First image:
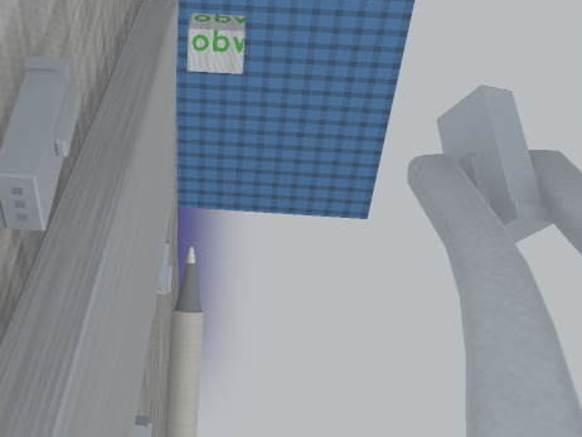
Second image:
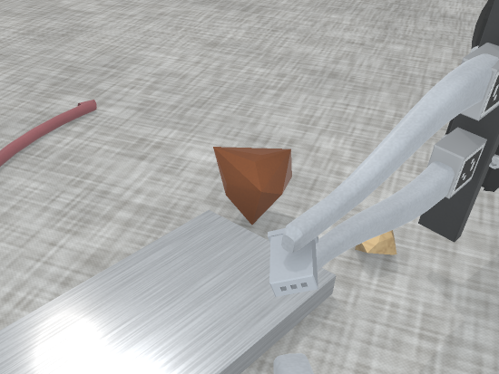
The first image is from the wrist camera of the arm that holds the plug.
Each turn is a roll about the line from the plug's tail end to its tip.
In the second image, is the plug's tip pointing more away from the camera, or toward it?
toward

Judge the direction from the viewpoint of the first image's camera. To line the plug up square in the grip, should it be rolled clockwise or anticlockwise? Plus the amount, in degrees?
21.8° anticlockwise
